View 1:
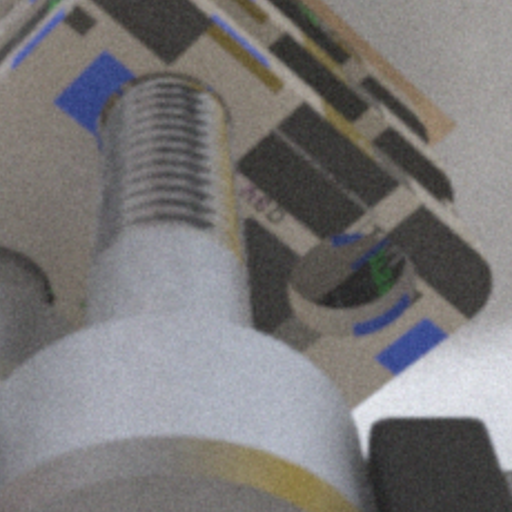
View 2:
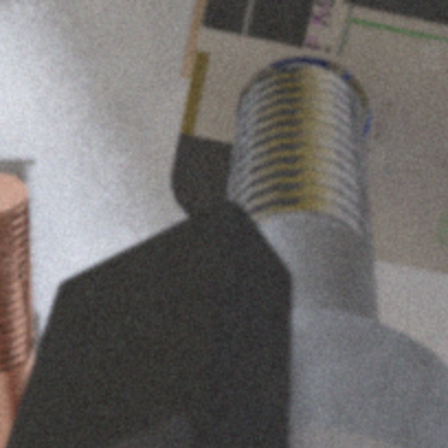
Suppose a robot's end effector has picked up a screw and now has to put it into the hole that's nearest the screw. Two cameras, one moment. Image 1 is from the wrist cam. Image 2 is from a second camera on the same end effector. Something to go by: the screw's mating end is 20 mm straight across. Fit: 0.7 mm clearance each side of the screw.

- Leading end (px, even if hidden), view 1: (168, 132)
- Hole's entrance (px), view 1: (164, 133)
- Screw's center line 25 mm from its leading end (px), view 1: (168, 222)
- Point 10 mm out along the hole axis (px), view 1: (165, 166)
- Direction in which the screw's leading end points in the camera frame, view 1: [0.00, -0.43, 0.90]
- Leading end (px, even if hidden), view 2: (300, 116)
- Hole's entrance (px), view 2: (303, 116)
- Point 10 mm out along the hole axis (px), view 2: (303, 149)
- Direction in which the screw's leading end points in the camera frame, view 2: [0.00, -0.43, 0.90]
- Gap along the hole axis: 0.2 mm
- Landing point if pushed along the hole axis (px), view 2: (300, 115)
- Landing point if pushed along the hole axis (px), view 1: (168, 131)
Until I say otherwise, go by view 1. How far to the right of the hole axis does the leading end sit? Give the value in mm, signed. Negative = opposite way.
0.5
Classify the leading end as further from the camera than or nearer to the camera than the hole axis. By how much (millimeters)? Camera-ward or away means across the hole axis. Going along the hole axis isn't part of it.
0.3 mm nearer
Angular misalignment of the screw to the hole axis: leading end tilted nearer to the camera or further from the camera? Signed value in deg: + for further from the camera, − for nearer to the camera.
0
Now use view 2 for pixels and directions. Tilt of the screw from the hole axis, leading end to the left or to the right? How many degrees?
0°
